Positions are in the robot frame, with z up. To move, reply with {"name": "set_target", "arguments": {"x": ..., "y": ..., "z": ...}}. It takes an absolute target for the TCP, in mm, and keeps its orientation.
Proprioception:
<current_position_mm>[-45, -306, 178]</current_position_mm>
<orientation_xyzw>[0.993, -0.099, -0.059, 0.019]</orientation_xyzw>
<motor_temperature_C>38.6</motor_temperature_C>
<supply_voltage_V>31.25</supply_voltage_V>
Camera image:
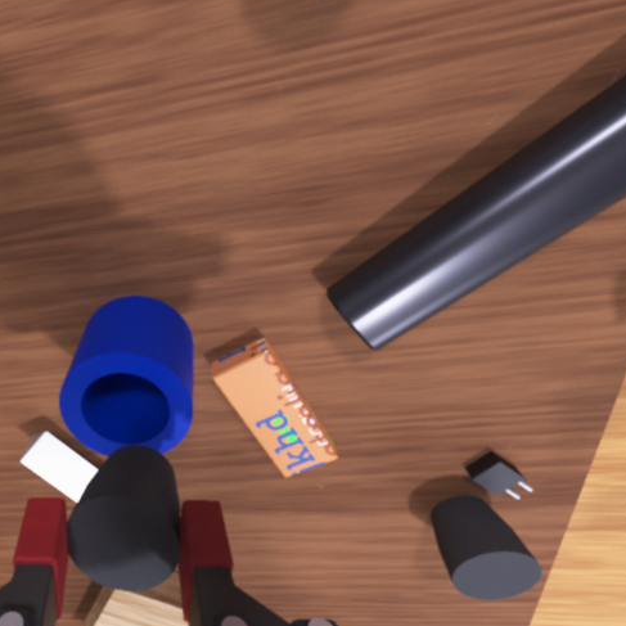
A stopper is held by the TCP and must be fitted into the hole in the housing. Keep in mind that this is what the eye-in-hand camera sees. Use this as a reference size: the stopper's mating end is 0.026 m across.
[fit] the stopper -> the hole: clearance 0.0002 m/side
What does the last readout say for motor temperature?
38.6 C

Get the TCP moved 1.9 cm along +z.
{"name": "set_target", "arguments": {"x": -45, "y": -306, "z": 197}}
